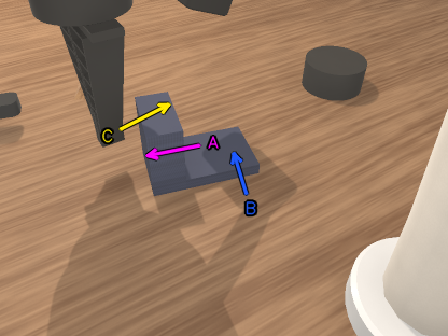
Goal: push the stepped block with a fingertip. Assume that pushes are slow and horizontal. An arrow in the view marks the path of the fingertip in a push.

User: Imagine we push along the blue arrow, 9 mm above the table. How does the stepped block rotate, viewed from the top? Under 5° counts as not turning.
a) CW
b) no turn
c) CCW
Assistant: c

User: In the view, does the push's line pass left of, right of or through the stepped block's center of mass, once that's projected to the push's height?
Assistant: Right of it

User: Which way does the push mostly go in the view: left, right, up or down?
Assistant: up

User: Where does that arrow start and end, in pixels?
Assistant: From (246, 193) to (234, 153)
